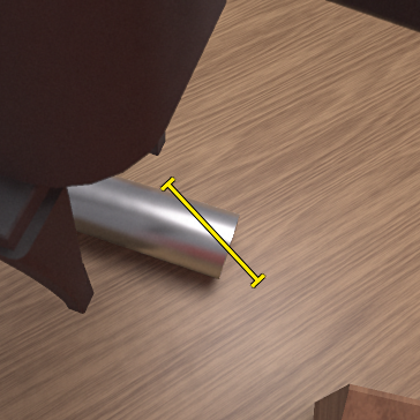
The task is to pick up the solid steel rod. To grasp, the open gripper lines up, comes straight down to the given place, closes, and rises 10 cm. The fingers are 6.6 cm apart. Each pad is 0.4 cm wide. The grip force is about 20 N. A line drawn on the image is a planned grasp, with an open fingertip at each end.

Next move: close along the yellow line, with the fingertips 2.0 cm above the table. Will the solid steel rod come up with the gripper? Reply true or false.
false
